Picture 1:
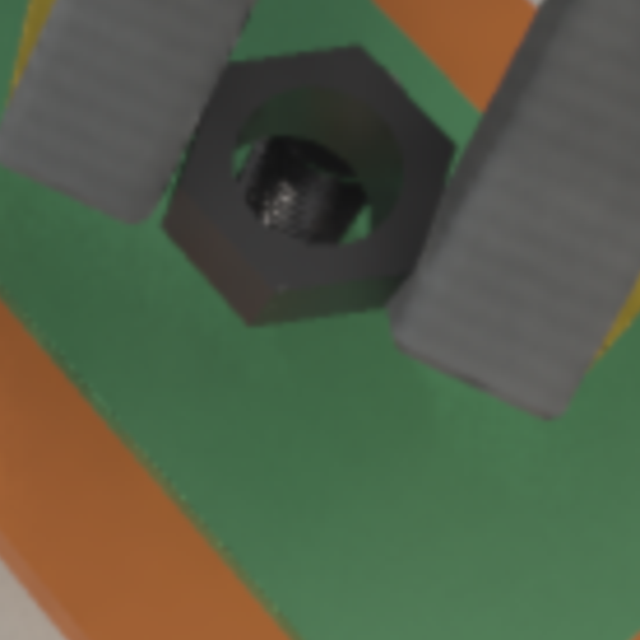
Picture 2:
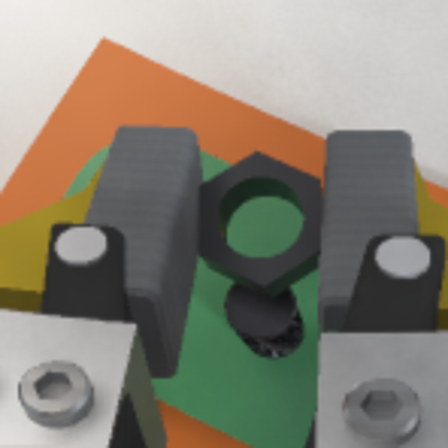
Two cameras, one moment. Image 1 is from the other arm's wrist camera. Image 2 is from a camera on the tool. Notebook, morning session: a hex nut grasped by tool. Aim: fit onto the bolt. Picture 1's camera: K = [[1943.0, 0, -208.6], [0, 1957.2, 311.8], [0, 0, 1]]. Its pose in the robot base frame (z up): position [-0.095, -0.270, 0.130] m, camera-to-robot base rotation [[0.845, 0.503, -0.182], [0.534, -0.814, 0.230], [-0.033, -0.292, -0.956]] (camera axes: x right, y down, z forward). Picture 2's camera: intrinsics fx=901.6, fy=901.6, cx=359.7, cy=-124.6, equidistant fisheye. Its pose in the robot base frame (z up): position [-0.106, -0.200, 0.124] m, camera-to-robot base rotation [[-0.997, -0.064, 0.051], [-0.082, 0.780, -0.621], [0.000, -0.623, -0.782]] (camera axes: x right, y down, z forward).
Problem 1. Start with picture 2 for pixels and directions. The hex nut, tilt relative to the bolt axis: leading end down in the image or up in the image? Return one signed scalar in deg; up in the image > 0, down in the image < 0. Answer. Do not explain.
0.3
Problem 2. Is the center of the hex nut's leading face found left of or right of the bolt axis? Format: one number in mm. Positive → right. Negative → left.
1
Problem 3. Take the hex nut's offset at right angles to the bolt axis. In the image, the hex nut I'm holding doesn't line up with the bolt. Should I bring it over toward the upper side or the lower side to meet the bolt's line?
lower
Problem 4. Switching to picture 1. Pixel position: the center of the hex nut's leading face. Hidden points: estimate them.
[289, 210]
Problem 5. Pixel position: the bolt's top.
[347, 113]
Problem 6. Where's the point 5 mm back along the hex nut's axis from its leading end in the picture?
[310, 177]
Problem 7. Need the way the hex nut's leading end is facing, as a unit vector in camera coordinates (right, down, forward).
[0.02, 0.29, 0.96]
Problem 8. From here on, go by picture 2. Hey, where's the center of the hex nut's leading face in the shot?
[267, 234]
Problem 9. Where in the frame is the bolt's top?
[259, 304]
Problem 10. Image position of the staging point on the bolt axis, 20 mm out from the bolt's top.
[236, 260]
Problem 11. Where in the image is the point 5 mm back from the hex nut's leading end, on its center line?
[262, 221]
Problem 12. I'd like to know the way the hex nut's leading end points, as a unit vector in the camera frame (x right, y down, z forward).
[0.01, 0.62, 0.79]
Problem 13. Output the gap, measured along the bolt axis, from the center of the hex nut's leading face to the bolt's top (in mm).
2
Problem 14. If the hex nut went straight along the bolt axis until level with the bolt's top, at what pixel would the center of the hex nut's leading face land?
[268, 238]
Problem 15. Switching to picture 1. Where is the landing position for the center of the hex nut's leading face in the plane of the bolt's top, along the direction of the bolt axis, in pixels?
[282, 221]
